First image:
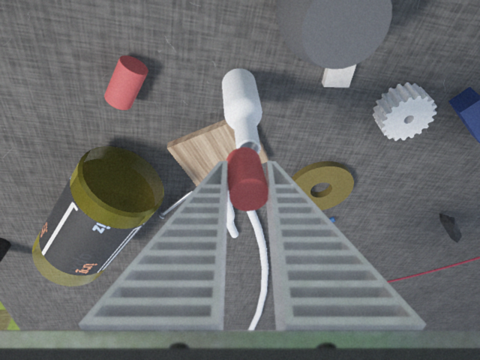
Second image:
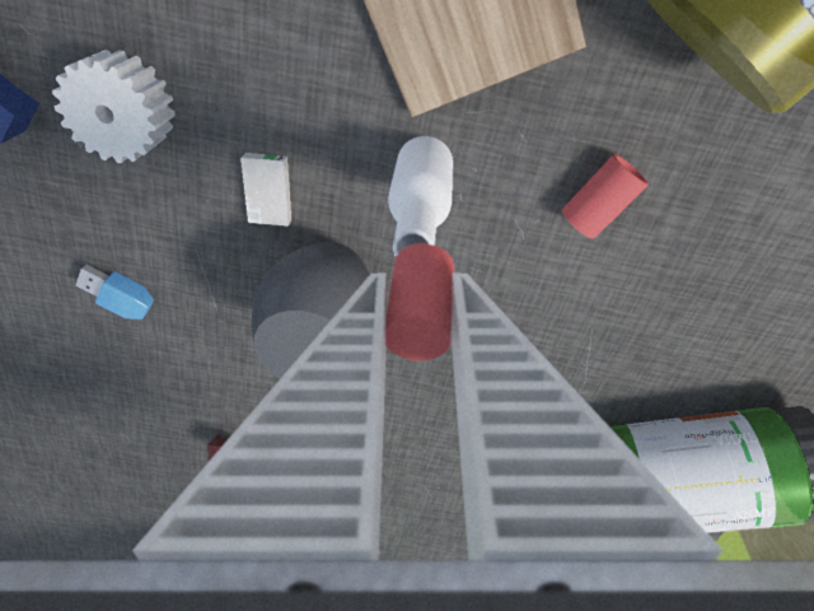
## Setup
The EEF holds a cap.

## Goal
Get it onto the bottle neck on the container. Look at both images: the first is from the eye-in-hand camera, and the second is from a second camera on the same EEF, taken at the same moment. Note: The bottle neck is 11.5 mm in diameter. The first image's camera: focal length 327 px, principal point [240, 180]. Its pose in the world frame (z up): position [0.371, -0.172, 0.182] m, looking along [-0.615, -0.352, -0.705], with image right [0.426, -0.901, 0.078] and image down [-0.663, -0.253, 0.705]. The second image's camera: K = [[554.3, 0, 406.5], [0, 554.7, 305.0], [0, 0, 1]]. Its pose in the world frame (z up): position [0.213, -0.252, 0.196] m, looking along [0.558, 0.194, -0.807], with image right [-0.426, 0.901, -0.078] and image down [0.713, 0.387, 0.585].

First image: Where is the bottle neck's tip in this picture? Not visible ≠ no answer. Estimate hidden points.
[248, 149]
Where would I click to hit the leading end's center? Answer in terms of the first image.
[243, 162]
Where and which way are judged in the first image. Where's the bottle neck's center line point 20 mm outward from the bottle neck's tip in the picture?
[253, 179]
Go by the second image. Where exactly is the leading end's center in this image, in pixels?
[424, 265]
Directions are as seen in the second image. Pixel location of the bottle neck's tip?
[413, 248]
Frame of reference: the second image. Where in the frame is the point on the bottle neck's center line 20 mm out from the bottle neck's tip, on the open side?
[407, 288]
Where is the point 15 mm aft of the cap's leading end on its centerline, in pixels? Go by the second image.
[420, 306]
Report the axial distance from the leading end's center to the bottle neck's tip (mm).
8.7 mm
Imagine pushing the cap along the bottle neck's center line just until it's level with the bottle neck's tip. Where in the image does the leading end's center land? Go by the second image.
[425, 248]
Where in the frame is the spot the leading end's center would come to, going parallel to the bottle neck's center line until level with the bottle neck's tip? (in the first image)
[241, 149]
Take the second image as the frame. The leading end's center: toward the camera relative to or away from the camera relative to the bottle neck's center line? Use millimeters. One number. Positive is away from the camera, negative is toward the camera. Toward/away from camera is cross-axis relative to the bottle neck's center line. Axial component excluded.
-0.3
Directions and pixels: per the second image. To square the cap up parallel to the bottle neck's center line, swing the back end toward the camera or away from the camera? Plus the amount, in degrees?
toward, 11 degrees
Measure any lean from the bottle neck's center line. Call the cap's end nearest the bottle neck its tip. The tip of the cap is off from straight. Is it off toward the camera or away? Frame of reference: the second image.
toward
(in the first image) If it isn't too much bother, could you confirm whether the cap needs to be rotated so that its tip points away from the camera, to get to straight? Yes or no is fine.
No
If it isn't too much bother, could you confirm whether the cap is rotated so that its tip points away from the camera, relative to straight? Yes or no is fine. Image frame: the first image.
Yes
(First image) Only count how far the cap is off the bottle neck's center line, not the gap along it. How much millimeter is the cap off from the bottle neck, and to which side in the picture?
3.4 mm to the left
